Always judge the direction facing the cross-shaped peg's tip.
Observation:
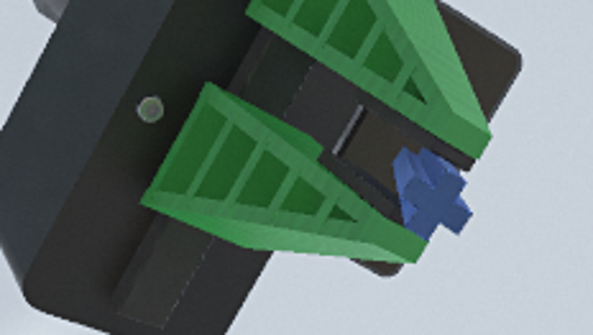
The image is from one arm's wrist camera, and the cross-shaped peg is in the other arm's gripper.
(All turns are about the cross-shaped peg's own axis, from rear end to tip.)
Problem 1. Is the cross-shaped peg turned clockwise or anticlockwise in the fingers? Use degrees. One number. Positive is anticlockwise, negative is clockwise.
-3.1
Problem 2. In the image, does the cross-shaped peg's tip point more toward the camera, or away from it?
toward
